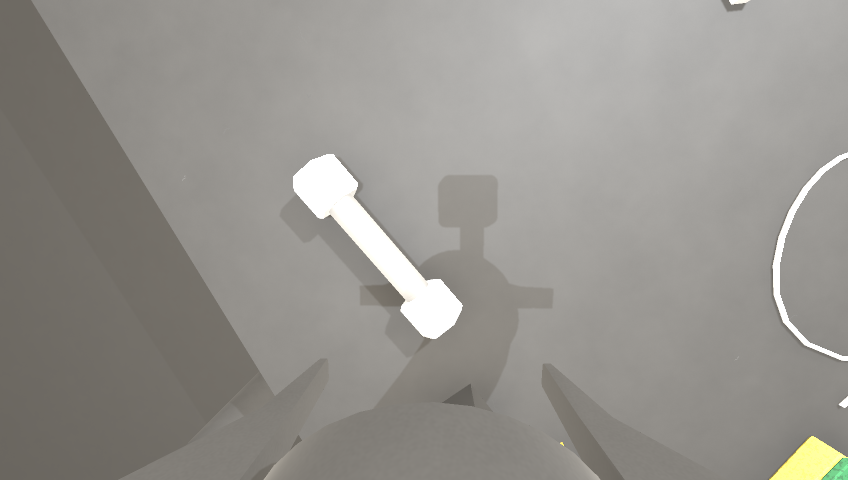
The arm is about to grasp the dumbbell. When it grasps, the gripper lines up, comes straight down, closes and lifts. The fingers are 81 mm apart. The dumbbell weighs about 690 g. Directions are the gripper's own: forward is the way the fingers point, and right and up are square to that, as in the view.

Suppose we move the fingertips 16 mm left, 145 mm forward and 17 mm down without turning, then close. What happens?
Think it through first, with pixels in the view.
Open fingertips: (368, 292) and (463, 294)
Their height above the table: 22 mm
Way in: clear.
The fingers overlap it by 17 mm from their tips.
They meet a corner or a slope.
That's too steep for friction to hold.
Answer: It slips out of the fingers as they lift.

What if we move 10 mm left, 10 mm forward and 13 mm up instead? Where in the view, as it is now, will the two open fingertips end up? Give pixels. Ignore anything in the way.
(311, 325) and (509, 328)

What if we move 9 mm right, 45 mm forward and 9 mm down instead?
(374, 337) and (528, 340)
